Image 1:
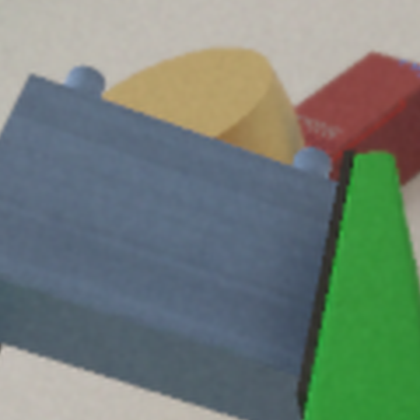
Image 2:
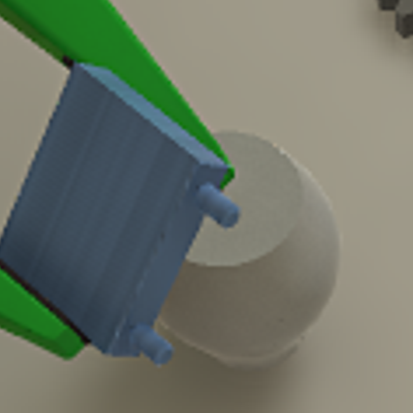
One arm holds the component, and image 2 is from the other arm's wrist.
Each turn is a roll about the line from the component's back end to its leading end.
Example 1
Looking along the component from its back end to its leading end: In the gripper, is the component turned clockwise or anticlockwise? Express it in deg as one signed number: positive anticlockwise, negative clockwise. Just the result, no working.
-28
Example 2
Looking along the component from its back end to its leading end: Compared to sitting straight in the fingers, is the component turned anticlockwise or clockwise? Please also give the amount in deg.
clockwise, 28°
